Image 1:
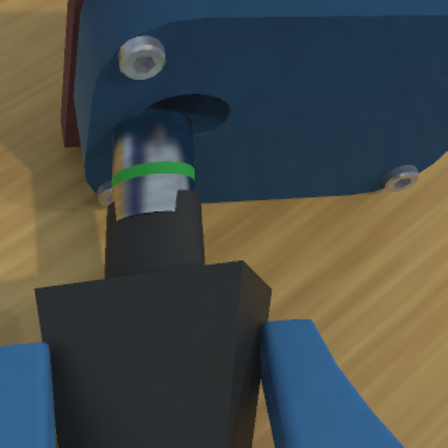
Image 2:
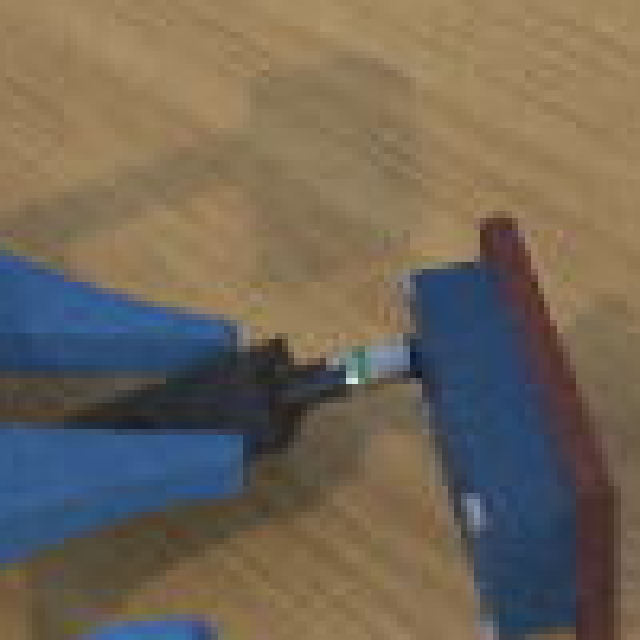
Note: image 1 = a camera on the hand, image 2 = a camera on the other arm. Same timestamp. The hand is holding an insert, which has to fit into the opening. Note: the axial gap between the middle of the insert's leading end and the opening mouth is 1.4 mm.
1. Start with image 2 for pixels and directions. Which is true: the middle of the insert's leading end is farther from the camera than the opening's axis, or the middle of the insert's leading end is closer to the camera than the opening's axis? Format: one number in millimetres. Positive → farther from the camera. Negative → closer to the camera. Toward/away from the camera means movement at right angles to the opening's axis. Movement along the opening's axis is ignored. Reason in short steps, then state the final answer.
Image 2: tip at [414, 356], opening at [428, 375]
Image 1: tip at [151, 126], opening at [185, 117]
Let g be the gap along the axis, d the offset away from image 2's camera, and s the offset downward in image 2
s ≈ -3.6 mm
In image 2 it looks 1.7 mm out along the axis: 1.0 g + 0.08 d = 1.7
In image 1 it looks -4.8 mm across the axis (right is positive): -0.91 d + 0.42 s = -4.8
Solving: g = 1.4 mm, d = 3.6 mm
=> 3.6
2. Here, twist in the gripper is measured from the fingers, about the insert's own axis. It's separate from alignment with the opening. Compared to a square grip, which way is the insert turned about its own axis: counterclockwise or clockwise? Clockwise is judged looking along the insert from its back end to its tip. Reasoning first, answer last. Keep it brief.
Across its tip, its midline runs from [407, 335] to [420, 376]
Square in the fingers, that would run from [407, 339] to [420, 373]
So it's rolled about 23° counterclockwise
=> Counterclockwise
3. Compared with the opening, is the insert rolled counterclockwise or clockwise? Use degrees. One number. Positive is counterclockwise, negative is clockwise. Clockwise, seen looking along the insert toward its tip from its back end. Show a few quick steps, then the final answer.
Across its tip, its midline runs from [407, 335] to [420, 376]
Matched to the opening, that would run from [407, 341] to [420, 370]
So it's rolled about 33° counterclockwise
=> 33
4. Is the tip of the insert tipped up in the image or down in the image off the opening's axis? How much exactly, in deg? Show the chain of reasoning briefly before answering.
Tip at [414, 356]
30 mm back along its center line: [249, 401]
If it were straight, that would be at [241, 391]
The difference has a component of 11.0 px down in the image
At about 5.93 px/mm, that's 11.0 / 5.93 = 1.9 mm
Its back end leans asin(1.9 / 30) = 4° that way, so its tip points up in the image
=> 4° up
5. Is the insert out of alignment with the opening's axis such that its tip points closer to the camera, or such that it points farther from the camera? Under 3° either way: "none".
Closer
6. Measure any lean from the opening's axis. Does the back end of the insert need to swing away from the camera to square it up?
No
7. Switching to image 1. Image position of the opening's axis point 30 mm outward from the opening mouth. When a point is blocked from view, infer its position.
[225, 307]
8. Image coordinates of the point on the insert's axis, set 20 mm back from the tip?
[153, 263]
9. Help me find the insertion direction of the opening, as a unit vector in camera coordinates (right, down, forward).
[-0.15, -0.93, 0.33]
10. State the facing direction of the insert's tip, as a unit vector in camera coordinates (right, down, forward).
[-0.01, -0.99, 0.16]
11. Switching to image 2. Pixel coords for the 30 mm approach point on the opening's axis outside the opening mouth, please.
[253, 411]
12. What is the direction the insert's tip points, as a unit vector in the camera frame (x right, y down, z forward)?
[0.97, -0.24, -0.08]
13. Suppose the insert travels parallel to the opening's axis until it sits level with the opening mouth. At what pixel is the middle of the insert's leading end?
[421, 354]
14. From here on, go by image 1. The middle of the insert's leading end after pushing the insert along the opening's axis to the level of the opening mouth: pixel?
[150, 118]
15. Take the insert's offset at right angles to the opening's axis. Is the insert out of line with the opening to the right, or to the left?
left
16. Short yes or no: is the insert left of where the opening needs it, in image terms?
Yes
